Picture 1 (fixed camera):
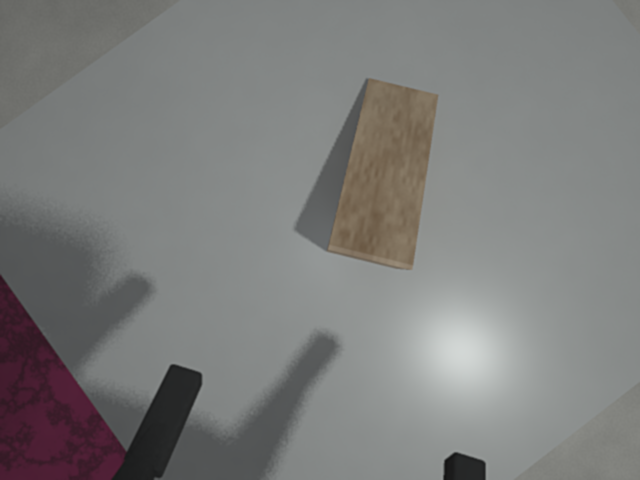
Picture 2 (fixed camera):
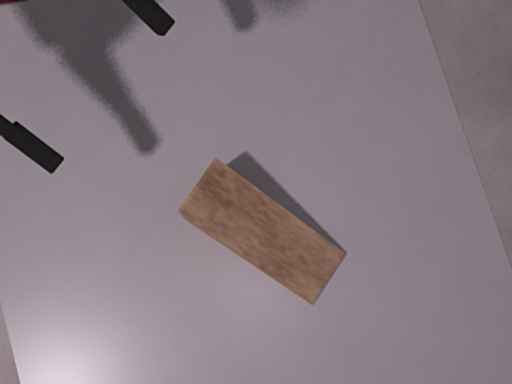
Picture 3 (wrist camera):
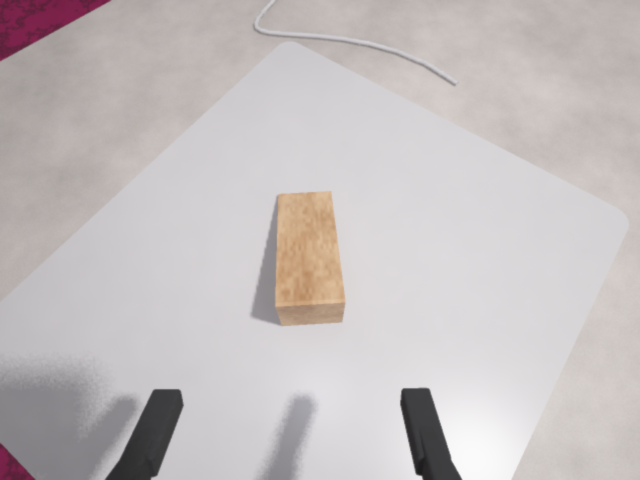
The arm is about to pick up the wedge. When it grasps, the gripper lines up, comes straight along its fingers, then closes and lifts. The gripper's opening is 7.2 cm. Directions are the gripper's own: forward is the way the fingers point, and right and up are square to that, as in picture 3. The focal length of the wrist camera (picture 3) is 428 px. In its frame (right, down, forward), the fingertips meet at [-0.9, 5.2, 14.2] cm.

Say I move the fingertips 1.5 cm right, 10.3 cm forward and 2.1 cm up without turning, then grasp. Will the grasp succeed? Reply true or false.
false
